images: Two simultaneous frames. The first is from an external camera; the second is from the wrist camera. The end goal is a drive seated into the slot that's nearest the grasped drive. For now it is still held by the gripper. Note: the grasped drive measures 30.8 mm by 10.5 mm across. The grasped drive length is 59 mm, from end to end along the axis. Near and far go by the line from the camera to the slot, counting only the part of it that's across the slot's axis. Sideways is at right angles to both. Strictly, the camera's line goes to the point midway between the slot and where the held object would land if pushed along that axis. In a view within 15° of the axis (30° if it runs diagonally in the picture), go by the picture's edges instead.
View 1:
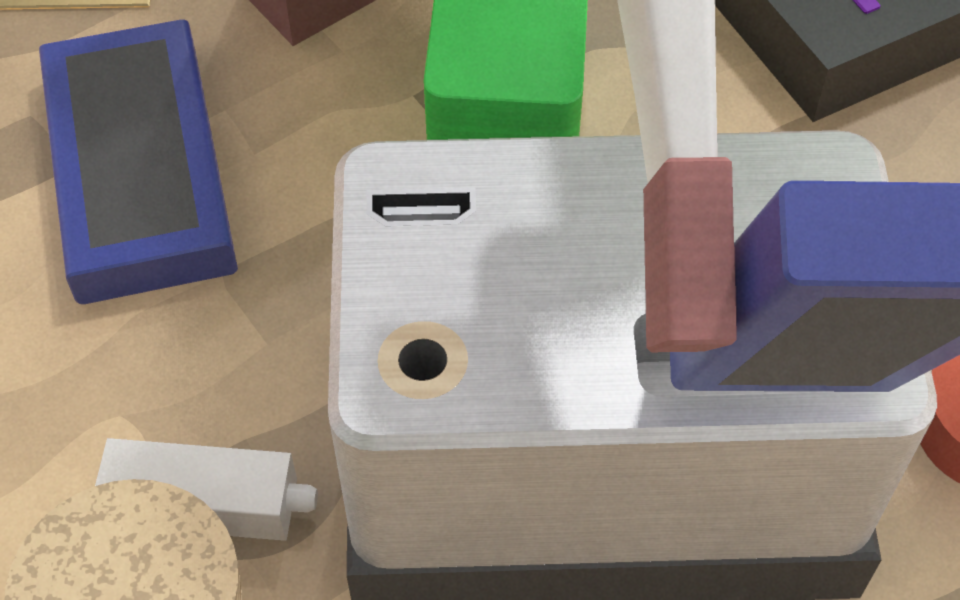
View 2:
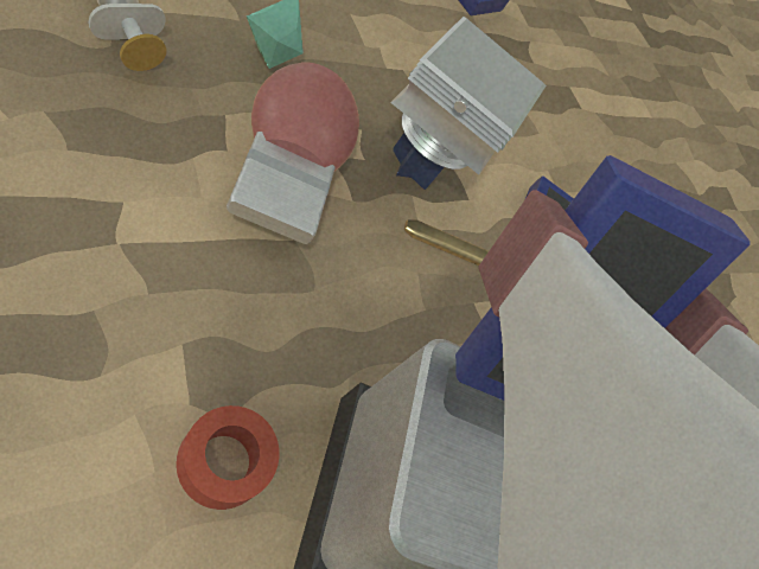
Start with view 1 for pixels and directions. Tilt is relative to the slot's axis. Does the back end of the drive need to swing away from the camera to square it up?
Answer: Yes
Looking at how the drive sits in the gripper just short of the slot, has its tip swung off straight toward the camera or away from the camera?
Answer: Its tip has swung 17° away from the camera.
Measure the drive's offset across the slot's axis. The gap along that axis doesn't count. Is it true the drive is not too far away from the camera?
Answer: Yes
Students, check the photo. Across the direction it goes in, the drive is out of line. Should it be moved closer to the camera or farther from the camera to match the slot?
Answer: Farther
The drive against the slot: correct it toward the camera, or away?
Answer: away
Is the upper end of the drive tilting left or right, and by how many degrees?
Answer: Right, 10 degrees
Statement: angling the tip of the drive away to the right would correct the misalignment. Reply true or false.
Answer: true
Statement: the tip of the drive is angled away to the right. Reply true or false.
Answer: false
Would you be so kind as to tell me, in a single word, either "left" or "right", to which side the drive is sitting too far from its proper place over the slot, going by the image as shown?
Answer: right
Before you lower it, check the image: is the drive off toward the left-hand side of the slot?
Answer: No
